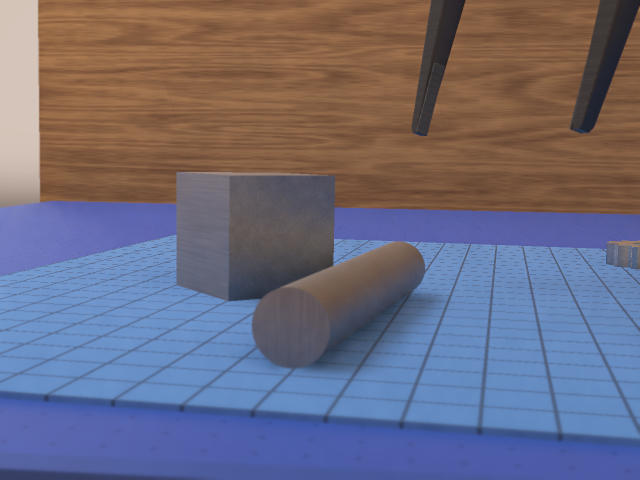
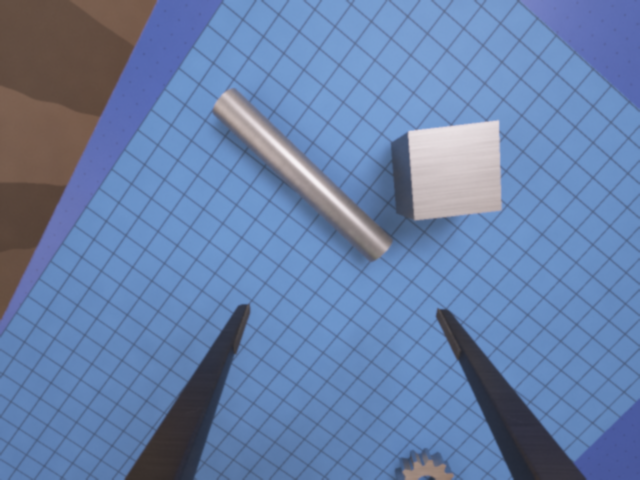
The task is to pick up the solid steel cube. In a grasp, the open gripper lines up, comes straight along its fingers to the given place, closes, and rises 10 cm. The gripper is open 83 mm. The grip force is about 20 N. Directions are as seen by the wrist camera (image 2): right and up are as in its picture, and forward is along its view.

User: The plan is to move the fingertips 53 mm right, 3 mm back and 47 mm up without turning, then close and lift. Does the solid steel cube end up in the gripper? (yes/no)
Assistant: no

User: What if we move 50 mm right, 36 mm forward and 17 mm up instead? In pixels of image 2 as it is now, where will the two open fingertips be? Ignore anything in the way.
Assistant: (354, 264) and (505, 267)

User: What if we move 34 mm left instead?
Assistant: (175, 307) and (360, 312)
